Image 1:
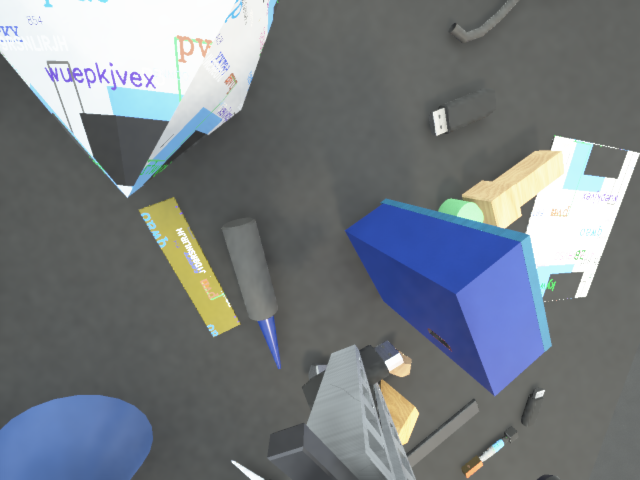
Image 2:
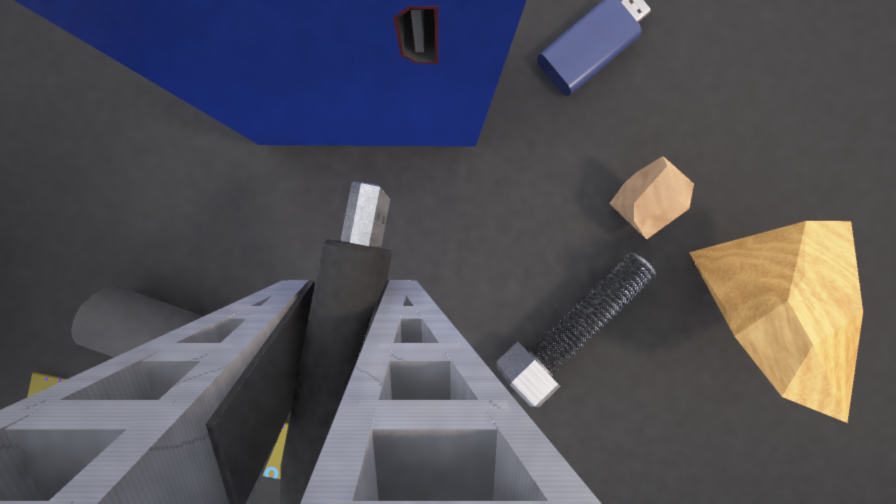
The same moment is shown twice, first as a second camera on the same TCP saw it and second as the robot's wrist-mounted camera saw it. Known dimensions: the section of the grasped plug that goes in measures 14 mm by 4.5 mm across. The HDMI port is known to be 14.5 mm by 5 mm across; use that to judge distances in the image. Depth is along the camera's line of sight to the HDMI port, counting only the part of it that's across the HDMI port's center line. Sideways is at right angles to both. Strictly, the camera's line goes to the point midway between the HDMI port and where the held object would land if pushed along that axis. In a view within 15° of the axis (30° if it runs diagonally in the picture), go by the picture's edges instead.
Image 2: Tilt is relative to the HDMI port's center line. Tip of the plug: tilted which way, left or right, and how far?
11° to the right
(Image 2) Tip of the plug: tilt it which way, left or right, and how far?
11° to the left
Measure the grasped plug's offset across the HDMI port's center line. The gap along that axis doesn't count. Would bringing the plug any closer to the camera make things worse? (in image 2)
No
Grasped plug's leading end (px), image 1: [394, 349]
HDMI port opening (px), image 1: [438, 338]
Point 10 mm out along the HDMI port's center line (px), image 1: [423, 350]
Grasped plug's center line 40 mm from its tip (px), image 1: [323, 392]
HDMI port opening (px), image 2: [418, 38]
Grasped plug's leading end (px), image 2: [372, 189]
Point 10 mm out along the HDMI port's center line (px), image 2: [418, 106]
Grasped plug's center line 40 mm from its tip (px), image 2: [324, 437]
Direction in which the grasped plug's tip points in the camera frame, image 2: [0.19, -0.98, 0.00]
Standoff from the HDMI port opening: 21.5 mm
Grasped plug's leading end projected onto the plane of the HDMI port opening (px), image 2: [371, 54]
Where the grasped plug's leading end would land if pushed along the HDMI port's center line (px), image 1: [427, 323]
